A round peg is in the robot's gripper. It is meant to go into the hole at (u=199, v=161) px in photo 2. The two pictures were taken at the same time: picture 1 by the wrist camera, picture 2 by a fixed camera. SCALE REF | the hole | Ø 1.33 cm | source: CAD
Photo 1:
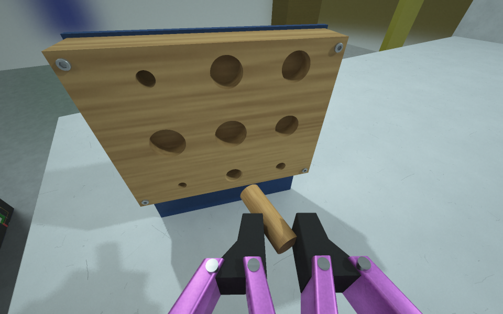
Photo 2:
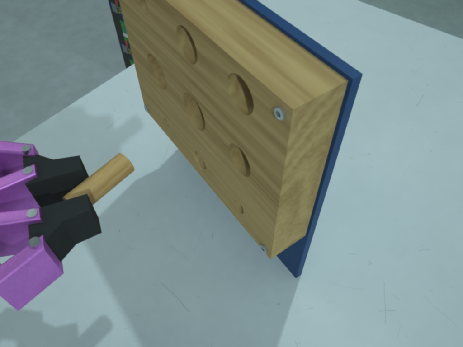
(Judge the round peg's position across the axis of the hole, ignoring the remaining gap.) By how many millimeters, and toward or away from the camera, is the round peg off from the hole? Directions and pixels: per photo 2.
26 mm toward the camera.
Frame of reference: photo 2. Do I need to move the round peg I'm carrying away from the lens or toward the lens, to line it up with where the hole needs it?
I need to move it away from the lens.
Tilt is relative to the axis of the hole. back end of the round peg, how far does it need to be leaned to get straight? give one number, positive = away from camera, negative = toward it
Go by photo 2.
+9°
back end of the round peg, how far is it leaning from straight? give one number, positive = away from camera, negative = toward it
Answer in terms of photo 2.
-9°
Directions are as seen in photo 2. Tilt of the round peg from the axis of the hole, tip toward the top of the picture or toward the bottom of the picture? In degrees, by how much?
up, 12°
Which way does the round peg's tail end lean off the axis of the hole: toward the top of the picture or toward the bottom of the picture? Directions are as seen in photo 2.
down
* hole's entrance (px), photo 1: [234, 175]
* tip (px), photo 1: [249, 192]
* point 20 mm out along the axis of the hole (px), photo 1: [239, 194]
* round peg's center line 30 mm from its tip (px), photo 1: [280, 235]
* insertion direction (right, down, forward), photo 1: [-0.26, -0.65, 0.71]
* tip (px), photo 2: [126, 162]
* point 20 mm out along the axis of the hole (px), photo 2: [171, 175]
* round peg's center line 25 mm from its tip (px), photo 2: [88, 192]
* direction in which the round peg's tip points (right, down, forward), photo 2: [0.63, -0.62, 0.46]
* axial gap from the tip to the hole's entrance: 44 mm
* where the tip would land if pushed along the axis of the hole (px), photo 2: [197, 127]
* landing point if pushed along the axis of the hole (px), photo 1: [234, 146]
